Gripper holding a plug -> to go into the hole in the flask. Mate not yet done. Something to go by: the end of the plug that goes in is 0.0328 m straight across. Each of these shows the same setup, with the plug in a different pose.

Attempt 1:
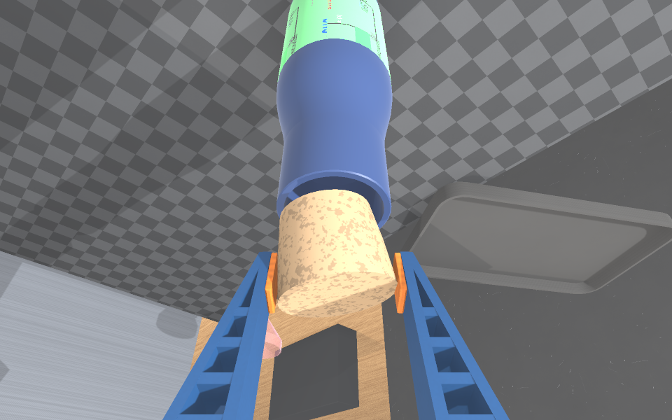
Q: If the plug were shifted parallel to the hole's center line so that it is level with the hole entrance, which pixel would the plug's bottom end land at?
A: (325, 207)
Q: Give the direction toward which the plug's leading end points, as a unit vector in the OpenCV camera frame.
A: [-0.15, -0.84, 0.53]
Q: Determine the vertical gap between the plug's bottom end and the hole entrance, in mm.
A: 4

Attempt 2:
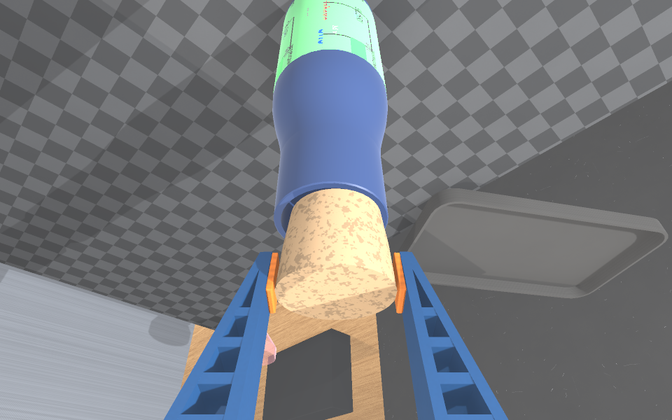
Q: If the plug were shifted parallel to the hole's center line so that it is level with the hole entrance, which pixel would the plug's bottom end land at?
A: (335, 216)
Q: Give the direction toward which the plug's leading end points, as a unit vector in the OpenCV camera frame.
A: [0.00, -0.78, 0.62]
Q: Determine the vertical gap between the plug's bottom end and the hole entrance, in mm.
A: 1

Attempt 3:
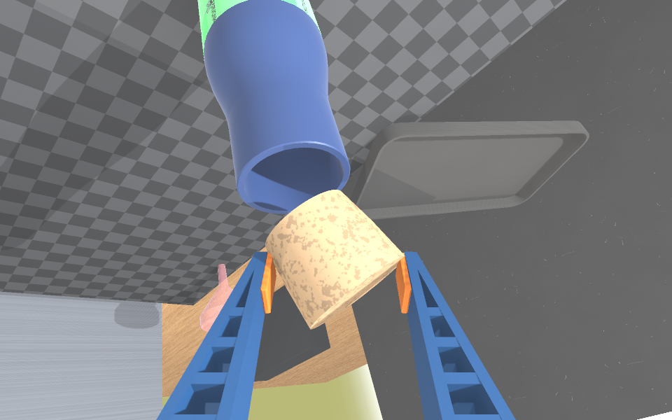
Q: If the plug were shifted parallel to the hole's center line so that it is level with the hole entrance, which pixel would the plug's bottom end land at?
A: (296, 182)
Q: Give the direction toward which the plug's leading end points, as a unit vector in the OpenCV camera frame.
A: [-0.59, -0.75, 0.28]
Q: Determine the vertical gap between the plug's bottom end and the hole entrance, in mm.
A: 16

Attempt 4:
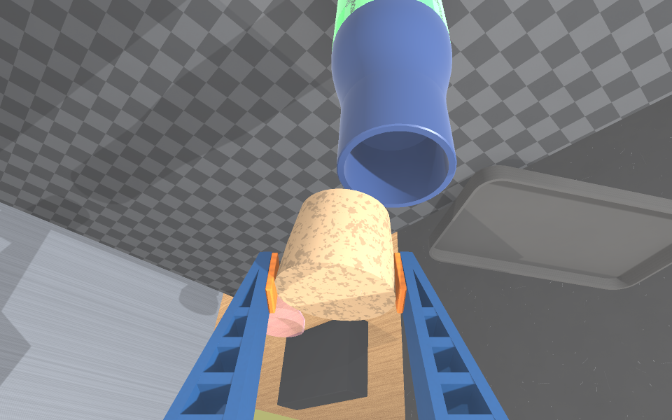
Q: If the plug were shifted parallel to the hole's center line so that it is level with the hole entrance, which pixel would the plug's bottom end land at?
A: (346, 191)
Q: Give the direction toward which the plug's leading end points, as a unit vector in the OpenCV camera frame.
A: [0.12, -0.78, 0.62]
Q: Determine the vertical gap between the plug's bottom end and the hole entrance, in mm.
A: 12

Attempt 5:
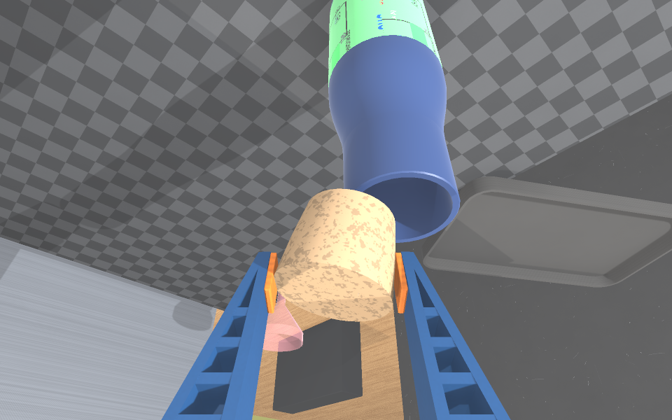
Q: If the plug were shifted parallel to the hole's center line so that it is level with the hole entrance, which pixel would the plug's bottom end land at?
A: (350, 210)
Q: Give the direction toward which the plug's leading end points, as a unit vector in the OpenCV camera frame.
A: [0.21, -0.78, 0.59]
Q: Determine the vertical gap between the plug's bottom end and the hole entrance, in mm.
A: 3

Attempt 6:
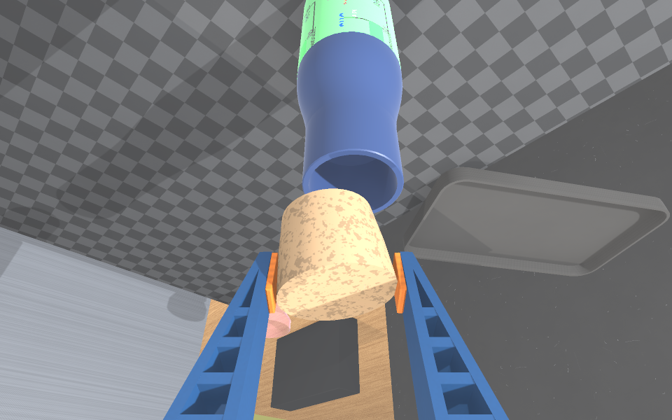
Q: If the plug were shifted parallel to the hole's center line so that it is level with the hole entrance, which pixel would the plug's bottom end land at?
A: (327, 171)
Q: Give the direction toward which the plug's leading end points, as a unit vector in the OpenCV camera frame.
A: [-0.13, -0.78, 0.62]
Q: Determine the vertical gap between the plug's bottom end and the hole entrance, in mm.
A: 21

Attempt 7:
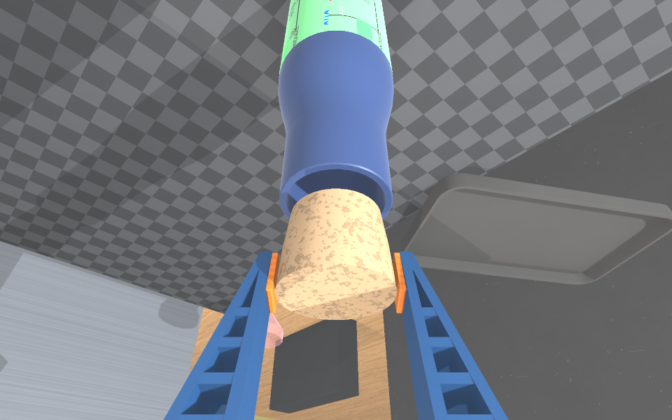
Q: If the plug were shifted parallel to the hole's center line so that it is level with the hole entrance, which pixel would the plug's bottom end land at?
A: (335, 203)
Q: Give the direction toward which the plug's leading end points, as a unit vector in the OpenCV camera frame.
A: [0.00, -0.78, 0.62]
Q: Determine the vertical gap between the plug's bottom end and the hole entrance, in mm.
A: 6

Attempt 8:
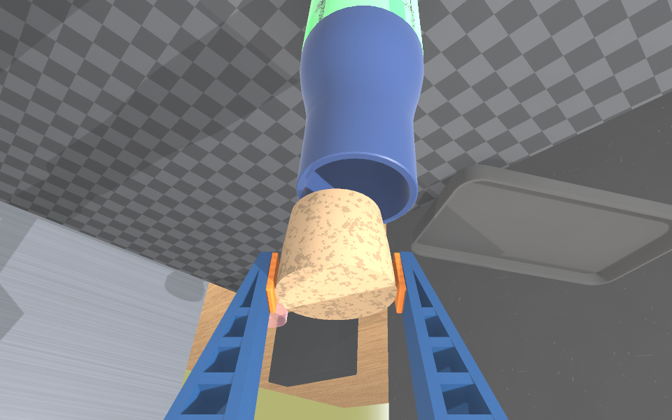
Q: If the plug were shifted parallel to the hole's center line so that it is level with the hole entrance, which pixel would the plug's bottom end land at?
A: (336, 209)
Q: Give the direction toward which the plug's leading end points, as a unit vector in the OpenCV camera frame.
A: [0.00, -0.78, 0.62]
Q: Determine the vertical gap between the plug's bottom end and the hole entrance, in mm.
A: 4
